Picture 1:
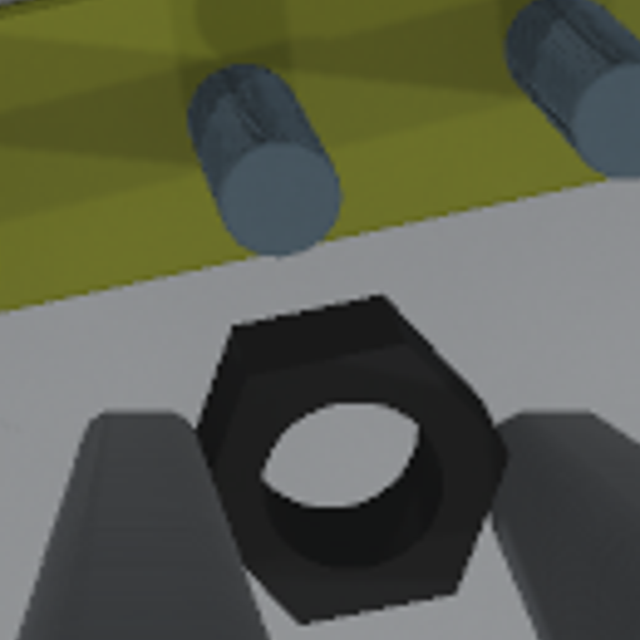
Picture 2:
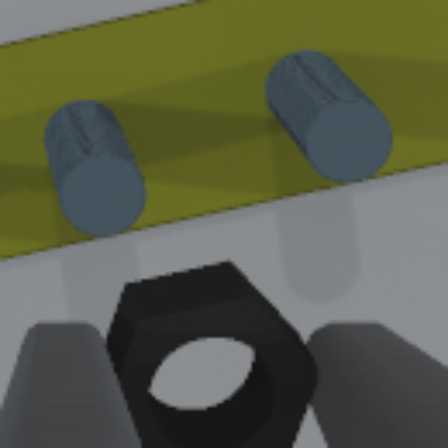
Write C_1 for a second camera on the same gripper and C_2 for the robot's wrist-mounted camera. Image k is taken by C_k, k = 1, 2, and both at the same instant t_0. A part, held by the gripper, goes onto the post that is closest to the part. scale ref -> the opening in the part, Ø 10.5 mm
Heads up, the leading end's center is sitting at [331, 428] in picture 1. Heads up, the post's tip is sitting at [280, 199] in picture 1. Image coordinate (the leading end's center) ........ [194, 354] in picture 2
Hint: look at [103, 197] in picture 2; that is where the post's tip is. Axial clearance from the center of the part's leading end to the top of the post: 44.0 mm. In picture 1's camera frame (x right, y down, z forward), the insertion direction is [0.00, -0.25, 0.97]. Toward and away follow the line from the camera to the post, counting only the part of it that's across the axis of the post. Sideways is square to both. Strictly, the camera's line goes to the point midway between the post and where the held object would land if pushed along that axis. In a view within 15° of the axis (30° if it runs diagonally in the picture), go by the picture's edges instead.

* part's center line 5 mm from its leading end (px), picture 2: [204, 378]
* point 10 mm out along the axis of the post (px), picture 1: [299, 241]
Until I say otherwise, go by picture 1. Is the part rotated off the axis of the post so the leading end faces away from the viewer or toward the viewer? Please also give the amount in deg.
0°
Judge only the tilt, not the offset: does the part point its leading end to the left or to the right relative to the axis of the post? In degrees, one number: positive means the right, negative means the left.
+1
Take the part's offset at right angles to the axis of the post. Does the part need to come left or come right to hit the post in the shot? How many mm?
Right, 3.0 mm
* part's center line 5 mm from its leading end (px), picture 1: [343, 462]
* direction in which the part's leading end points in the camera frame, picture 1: [0.02, -0.25, 0.97]
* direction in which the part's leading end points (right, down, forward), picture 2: [-0.02, -0.25, 0.97]
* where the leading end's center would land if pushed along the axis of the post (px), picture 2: [131, 193]
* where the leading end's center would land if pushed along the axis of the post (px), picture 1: [240, 204]
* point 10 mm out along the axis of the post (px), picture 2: [113, 227]
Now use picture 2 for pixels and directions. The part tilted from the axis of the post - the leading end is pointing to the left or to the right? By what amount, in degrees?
left, 1°
